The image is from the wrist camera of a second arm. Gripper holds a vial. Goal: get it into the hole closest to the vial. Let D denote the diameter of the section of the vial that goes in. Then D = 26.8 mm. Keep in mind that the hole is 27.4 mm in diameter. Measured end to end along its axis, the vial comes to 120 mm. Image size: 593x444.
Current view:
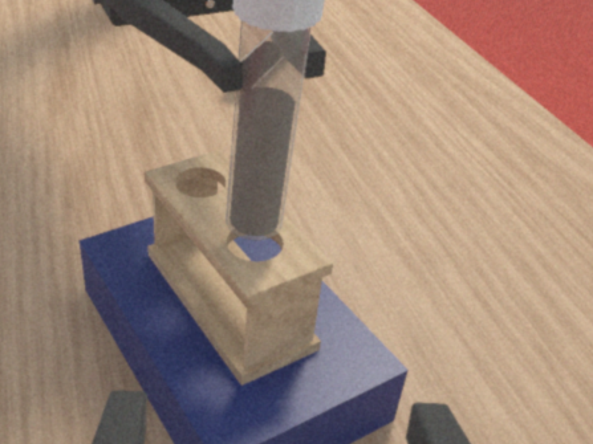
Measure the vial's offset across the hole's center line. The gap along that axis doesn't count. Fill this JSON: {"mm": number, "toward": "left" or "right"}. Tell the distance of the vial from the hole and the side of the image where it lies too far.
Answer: {"mm": 1.2, "toward": "left"}
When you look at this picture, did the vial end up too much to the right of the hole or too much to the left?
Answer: left
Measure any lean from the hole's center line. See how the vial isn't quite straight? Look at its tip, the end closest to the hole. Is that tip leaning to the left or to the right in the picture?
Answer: Left
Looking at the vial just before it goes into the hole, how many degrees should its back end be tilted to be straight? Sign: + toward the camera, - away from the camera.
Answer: -2°
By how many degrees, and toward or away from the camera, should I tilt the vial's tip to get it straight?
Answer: 2 degrees, toward the camera.
